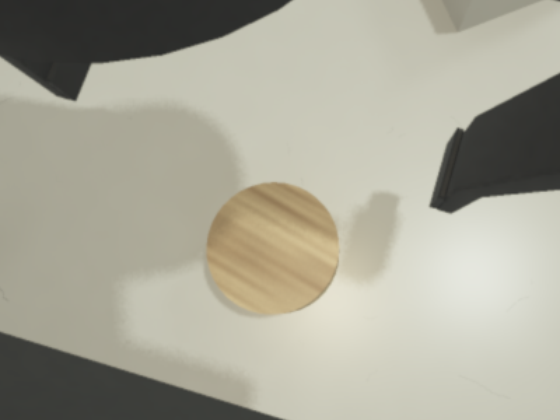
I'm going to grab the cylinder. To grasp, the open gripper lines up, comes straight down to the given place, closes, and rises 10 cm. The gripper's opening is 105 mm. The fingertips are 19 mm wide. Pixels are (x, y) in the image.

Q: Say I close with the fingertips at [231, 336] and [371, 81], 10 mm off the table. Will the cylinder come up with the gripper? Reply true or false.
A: true
